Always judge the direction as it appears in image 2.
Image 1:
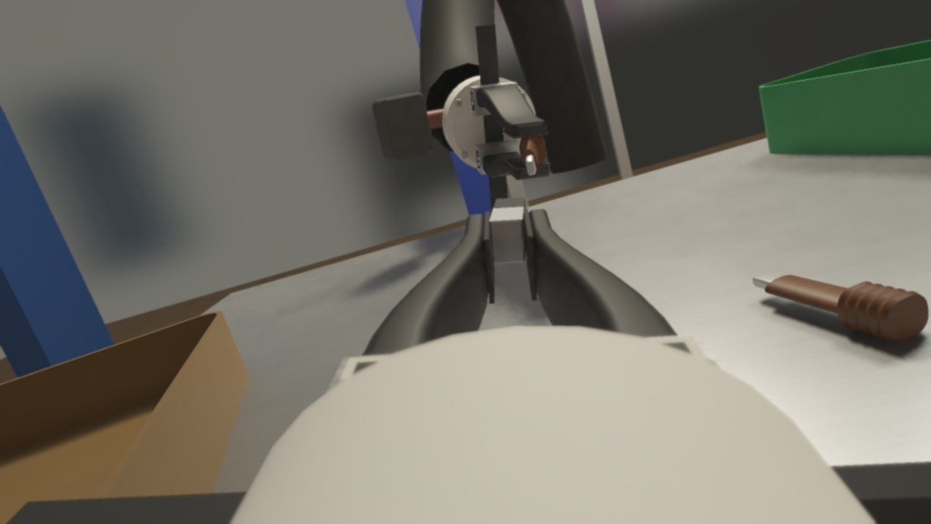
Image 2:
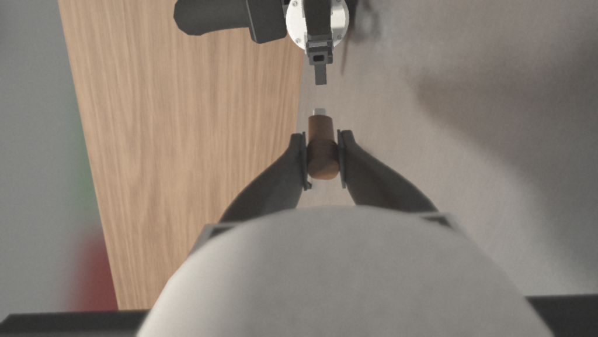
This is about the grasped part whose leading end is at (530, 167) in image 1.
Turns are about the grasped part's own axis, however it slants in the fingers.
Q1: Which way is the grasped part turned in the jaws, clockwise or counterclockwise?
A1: clockwise
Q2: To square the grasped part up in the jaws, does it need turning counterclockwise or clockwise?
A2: counterclockwise
